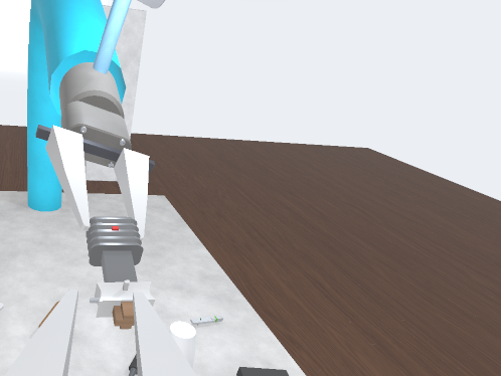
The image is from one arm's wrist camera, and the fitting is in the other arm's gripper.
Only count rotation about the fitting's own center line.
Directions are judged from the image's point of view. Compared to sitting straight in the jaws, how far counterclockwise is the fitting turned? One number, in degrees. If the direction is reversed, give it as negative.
16
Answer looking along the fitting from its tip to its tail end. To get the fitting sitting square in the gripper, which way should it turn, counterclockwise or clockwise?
Clockwise
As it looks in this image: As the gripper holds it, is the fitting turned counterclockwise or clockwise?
Counterclockwise
